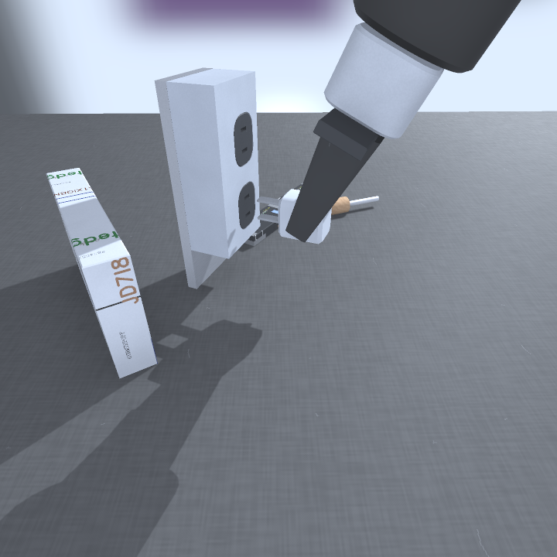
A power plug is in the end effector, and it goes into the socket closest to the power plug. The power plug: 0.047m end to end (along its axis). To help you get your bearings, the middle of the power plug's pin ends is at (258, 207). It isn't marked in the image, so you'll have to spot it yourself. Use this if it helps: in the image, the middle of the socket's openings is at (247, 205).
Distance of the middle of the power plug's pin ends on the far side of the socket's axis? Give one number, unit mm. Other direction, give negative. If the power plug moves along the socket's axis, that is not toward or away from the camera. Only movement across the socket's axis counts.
0
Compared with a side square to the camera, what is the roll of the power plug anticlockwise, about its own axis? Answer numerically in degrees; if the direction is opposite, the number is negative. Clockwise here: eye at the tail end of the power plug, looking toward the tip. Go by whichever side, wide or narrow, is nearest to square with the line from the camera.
27.8
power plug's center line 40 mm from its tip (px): (315, 218)
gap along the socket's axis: 9 mm
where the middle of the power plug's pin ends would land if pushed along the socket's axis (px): (247, 205)
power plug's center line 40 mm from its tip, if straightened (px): (315, 218)
